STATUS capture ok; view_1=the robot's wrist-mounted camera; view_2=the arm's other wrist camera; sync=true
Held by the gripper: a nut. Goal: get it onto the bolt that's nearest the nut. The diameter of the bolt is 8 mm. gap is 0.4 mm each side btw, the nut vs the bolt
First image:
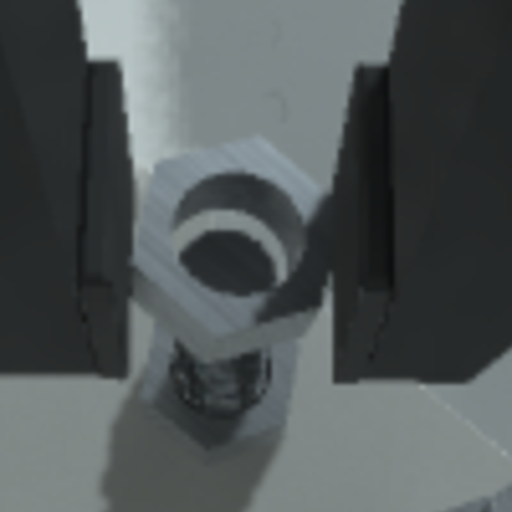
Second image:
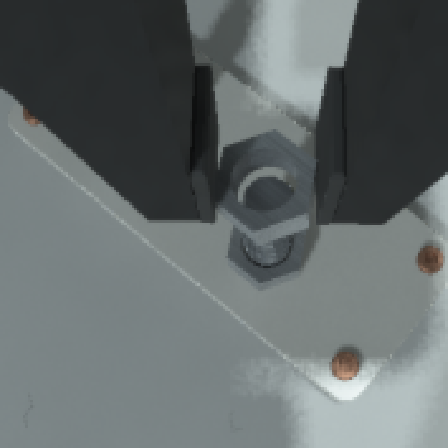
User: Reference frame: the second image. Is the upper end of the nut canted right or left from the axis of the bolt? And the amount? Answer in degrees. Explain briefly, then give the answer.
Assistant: Bottom at (269, 196)
10 mm back along its center line: (261, 170)
If it were straight, that would be at (270, 170)
The difference has a component of 8.9 px left
At about 7.87 px/mm, that's 8.9 / 7.87 = 1.1 mm
Its upper end leans asin(1.1 / 10) = 6° that way, so its bottom points right
Answer: left, 6 degrees

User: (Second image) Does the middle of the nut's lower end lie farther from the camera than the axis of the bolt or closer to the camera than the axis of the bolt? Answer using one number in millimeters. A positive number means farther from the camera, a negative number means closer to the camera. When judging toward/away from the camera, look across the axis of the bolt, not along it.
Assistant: 0.0

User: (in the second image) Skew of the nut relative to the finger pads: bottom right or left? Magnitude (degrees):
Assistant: right, 7 degrees
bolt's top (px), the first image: (224, 276)
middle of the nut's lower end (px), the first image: (225, 267)
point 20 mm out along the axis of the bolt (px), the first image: (229, 161)
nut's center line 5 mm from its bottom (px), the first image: (234, 242)
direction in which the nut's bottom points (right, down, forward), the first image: [-0.11, 0.15, 0.98]
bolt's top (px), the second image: (269, 200)
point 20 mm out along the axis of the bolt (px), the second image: (271, 145)
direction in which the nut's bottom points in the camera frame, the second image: [0.12, 0.17, 0.98]
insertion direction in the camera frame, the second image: [0.01, 0.17, 0.99]
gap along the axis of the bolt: 1.8 mm
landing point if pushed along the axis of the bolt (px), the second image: (269, 200)
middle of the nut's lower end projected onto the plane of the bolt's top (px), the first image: (224, 276)
